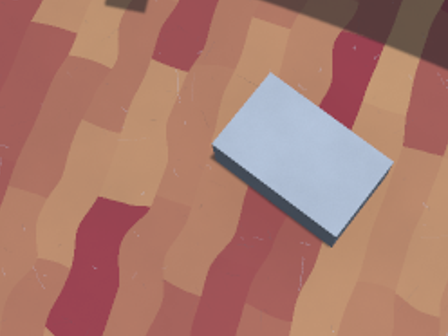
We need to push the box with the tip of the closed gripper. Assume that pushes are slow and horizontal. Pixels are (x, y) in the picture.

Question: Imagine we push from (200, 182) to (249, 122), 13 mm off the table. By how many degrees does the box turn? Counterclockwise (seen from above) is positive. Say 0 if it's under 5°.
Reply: -32
